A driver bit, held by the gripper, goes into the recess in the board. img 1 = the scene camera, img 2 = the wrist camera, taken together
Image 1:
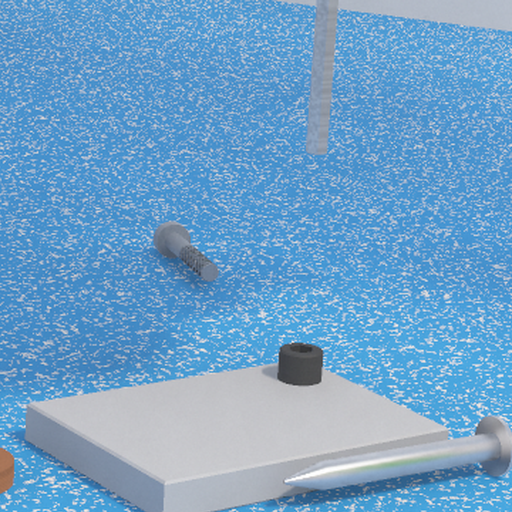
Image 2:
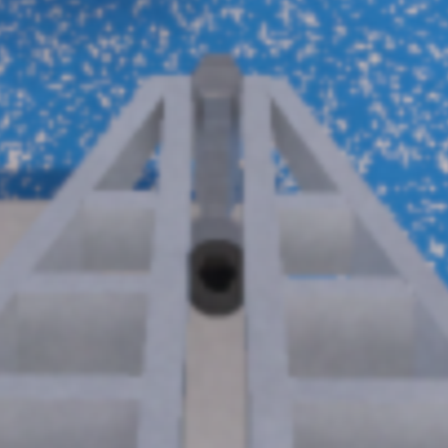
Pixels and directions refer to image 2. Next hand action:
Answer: It's lined up and straight, so push it straight in.
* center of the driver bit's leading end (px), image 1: x=316, y=152
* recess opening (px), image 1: x=301, y=349
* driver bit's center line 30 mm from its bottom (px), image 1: x=326, y=15
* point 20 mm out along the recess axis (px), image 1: x=307, y=262
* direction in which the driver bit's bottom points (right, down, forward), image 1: [-0.10, 0.95, 0.29]
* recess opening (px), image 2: x=217, y=273
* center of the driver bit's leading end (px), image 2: x=216, y=202
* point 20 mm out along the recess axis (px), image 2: x=217, y=243
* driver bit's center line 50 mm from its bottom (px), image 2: x=217, y=81
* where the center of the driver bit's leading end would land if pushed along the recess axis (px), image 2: x=217, y=275
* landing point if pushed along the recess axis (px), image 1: x=302, y=349
